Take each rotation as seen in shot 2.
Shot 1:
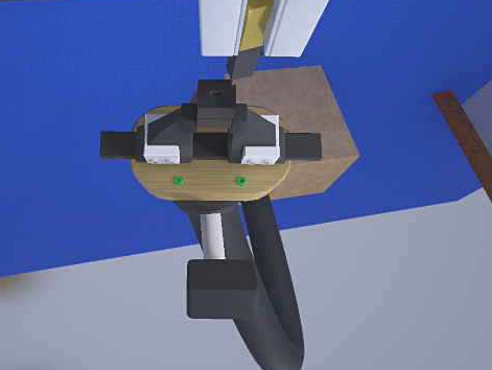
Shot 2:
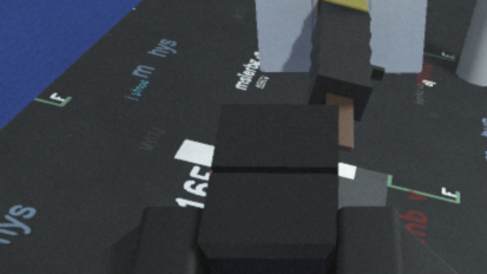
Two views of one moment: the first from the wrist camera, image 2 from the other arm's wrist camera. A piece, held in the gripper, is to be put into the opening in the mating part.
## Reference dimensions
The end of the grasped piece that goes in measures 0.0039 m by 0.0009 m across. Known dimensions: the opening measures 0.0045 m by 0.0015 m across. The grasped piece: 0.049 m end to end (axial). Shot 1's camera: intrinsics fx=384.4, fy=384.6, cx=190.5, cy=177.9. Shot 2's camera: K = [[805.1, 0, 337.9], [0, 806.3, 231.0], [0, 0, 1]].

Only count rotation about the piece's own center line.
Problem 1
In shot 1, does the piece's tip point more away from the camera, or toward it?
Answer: Away
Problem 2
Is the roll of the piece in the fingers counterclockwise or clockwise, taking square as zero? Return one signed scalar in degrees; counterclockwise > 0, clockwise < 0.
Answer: -16
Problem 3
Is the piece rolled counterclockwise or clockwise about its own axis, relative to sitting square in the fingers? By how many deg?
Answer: Clockwise, 16°
